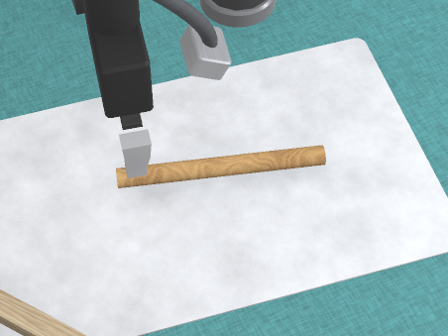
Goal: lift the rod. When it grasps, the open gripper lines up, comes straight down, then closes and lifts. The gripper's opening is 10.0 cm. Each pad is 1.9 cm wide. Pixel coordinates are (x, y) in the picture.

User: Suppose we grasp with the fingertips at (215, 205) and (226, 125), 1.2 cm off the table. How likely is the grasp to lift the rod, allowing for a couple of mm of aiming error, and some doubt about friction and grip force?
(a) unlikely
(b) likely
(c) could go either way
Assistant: c
